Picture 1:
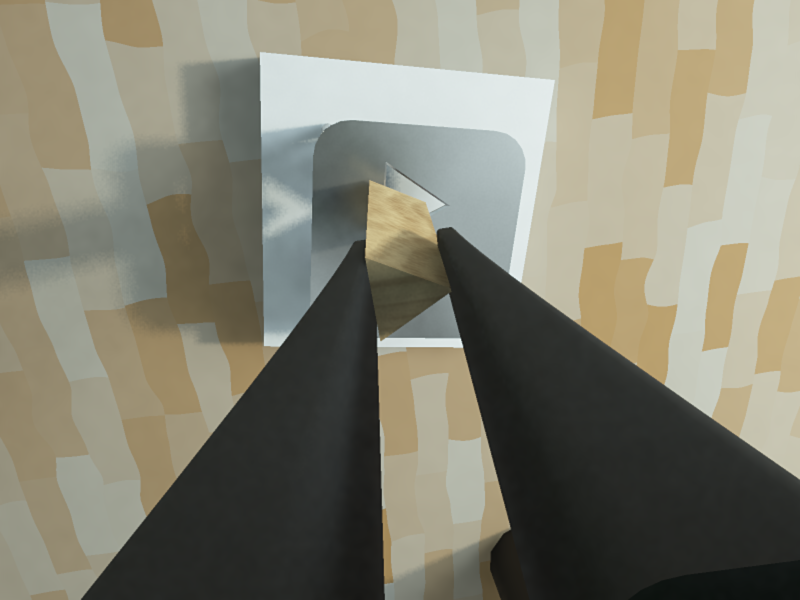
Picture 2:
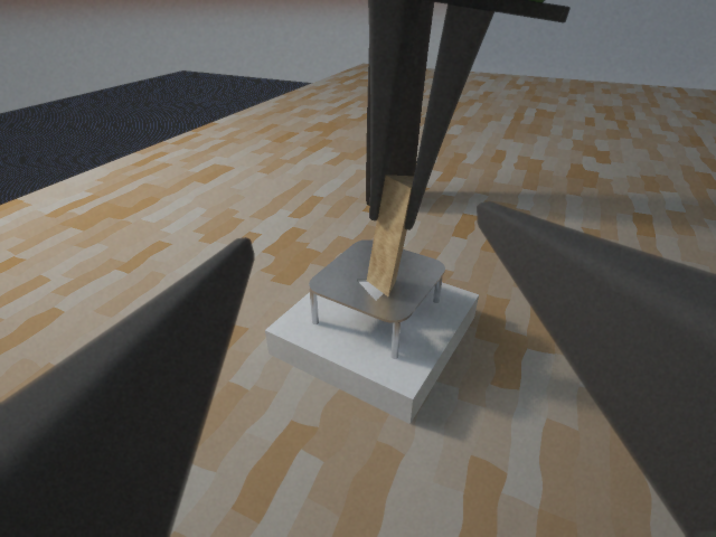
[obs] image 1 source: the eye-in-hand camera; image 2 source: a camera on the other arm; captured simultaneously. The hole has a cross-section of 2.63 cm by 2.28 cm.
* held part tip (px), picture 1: (391, 207)
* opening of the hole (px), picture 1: (405, 203)
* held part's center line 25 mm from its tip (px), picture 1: (393, 228)
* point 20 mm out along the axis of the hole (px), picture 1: (415, 214)
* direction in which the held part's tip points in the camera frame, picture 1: [-0.04, -0.43, 0.90]
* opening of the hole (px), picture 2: (375, 286)
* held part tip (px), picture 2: (383, 285)
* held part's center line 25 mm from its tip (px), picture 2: (389, 254)
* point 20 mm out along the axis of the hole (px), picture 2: (376, 261)
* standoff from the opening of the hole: 1.5 mm
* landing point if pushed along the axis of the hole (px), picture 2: (383, 287)
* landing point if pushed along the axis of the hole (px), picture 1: (391, 206)
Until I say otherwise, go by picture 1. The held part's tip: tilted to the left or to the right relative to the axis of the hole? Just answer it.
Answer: right
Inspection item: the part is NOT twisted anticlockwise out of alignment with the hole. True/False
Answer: False
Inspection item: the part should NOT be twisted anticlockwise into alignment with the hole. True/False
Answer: True
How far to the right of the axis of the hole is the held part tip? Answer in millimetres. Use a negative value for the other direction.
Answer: -5.3
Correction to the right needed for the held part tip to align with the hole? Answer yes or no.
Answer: yes
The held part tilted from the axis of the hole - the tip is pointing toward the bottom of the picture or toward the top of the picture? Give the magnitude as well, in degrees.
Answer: 4° up
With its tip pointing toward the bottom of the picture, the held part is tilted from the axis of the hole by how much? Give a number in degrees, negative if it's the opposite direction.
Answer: -4
